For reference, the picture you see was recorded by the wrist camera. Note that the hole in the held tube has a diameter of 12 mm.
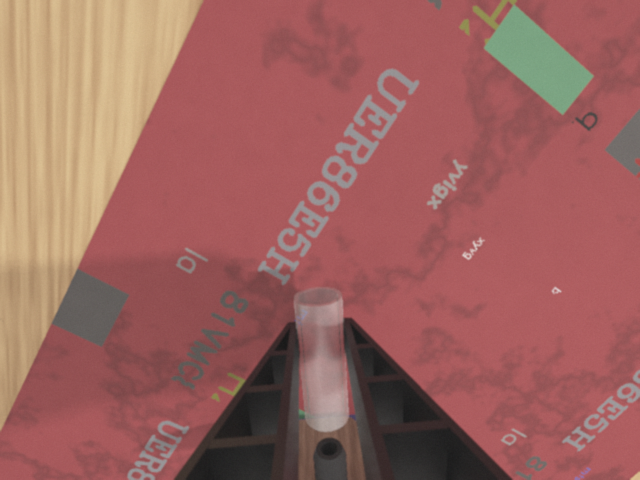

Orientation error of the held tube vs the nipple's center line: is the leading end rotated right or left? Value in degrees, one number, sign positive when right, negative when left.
0
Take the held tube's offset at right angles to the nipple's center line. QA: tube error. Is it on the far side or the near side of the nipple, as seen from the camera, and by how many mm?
Far side, 2.7 mm
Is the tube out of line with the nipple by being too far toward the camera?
No
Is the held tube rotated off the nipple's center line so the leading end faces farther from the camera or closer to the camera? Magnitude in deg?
closer, 2°
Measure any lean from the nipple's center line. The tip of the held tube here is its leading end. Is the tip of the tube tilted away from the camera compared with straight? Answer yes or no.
no
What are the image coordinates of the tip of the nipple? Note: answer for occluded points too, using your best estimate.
(329, 448)
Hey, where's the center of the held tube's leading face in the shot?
(327, 415)
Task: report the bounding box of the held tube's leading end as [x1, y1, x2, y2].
[305, 400, 348, 432]
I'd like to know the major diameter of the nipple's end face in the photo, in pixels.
26 px
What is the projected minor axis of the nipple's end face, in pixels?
22 px
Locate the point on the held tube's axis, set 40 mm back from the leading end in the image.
(318, 307)
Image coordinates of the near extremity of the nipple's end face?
(330, 459)
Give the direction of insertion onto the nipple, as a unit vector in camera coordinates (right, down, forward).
[0.07, 0.94, 0.32]
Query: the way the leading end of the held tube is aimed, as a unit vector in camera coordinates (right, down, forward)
[0.07, 0.96, 0.28]
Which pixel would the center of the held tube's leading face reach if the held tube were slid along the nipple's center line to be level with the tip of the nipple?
(329, 441)
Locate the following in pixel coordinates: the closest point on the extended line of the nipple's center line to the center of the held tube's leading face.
(327, 421)
